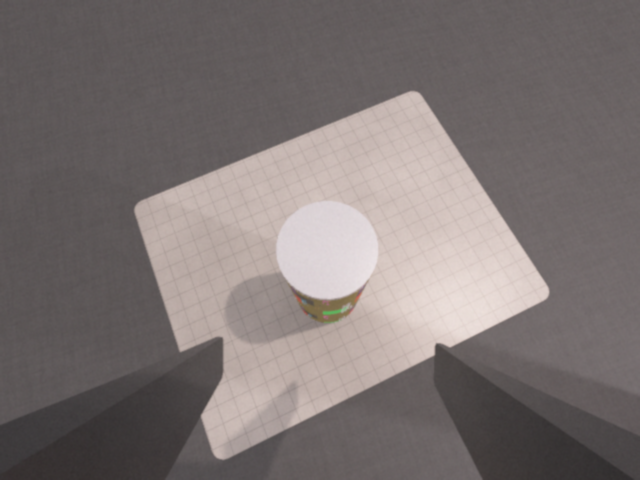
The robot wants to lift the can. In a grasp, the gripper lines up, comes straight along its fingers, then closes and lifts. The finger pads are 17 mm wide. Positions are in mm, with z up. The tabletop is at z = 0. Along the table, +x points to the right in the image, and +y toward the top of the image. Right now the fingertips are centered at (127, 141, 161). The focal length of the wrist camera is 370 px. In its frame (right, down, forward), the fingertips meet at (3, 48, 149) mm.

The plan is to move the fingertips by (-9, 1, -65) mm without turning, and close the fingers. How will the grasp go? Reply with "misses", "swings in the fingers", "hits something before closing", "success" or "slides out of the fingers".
misses

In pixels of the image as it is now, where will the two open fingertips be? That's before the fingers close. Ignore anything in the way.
(238, 354) and (387, 359)
